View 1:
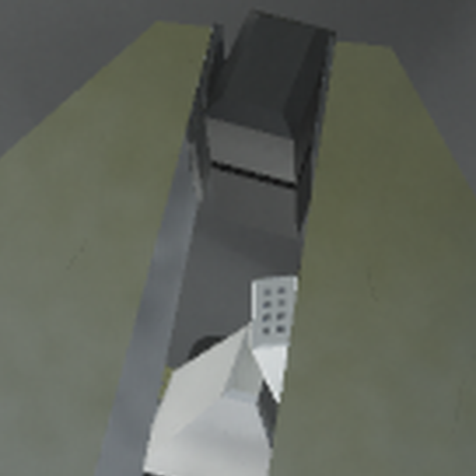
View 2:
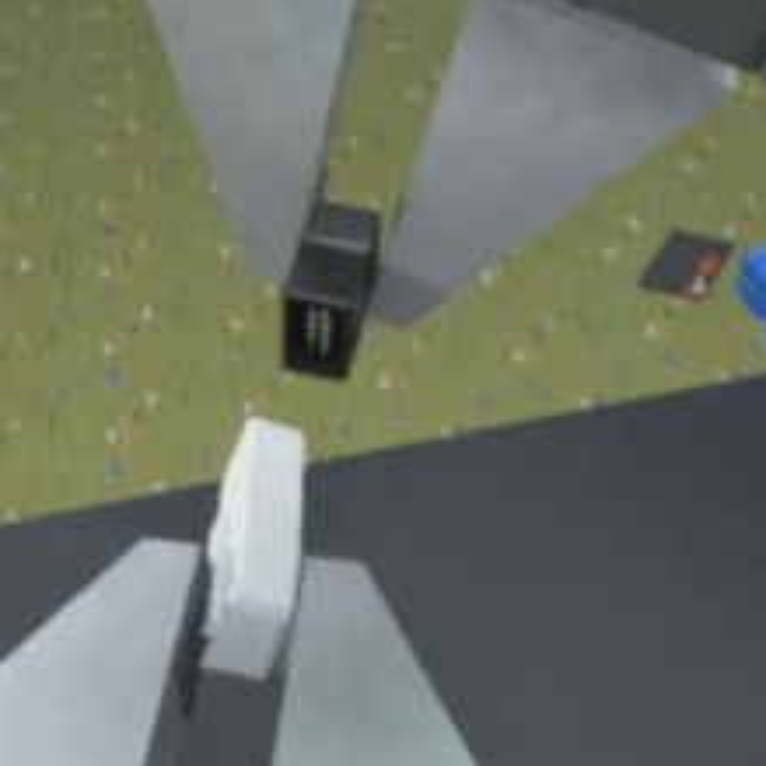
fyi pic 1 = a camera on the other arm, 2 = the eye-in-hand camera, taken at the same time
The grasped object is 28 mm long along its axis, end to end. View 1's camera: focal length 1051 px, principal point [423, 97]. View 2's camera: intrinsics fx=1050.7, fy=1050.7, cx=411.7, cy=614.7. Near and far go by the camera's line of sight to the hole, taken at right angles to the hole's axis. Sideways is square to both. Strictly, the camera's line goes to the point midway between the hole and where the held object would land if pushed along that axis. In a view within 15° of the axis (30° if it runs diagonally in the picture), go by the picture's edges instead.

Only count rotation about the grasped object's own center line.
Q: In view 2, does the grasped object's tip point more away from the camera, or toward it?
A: away
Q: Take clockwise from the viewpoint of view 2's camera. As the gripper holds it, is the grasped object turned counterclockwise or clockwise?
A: clockwise
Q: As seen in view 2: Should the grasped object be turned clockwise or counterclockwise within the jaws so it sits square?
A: counterclockwise
